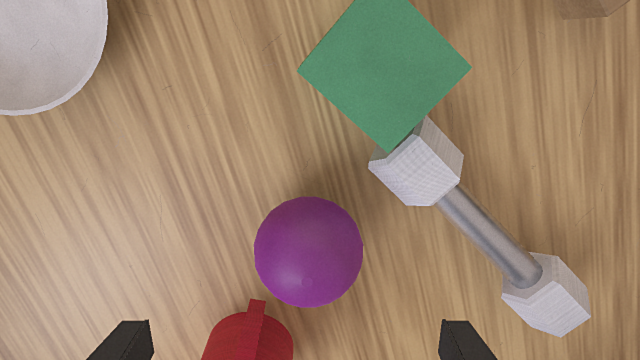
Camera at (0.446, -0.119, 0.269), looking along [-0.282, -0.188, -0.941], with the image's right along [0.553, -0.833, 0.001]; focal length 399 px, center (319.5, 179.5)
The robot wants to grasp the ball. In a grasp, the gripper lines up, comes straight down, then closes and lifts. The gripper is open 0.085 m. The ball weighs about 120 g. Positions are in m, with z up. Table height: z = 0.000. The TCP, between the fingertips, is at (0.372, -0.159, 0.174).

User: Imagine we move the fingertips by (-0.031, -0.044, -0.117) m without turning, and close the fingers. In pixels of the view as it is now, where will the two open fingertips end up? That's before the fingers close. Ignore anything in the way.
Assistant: (270, 267) and (408, 267)

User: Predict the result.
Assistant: A finger hits the ball on the way in.

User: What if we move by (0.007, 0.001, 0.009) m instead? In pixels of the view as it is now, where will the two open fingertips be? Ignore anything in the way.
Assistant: (148, 340) and (465, 340)

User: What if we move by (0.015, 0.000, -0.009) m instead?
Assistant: (185, 281) and (463, 281)
